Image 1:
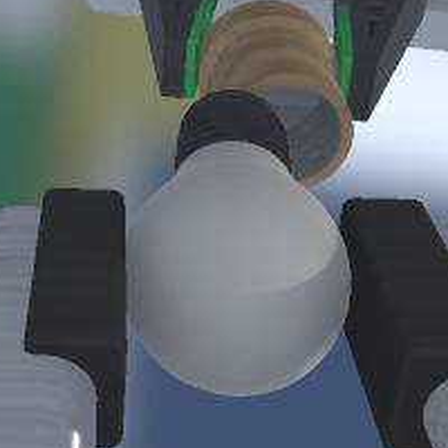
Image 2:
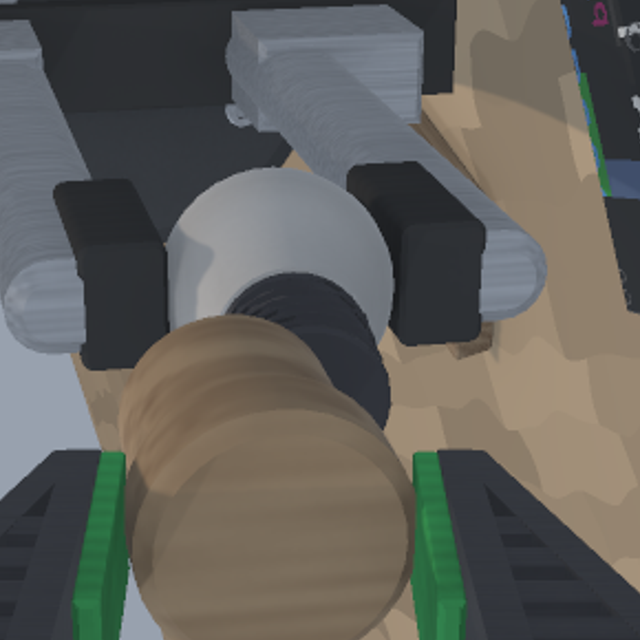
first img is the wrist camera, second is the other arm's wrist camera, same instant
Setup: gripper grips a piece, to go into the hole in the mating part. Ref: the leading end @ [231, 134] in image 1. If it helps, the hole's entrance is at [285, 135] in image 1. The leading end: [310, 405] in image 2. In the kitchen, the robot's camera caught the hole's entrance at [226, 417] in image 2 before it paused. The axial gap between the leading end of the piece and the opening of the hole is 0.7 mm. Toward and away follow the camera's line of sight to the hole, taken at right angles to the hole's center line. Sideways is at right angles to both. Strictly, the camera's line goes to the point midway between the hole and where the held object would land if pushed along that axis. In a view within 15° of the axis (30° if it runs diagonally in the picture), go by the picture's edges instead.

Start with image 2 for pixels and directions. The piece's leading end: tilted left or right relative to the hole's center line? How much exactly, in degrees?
5° left

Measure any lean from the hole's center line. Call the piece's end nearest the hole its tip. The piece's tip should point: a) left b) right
b

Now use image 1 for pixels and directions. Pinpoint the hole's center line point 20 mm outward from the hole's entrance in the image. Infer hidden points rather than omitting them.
[313, 227]

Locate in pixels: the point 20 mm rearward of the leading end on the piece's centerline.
[233, 224]

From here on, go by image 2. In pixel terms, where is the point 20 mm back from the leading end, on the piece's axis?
[285, 319]

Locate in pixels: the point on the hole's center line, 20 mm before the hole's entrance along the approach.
[190, 330]

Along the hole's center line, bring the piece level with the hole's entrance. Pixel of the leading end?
[311, 409]

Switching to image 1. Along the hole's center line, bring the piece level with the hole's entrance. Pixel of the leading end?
[231, 132]
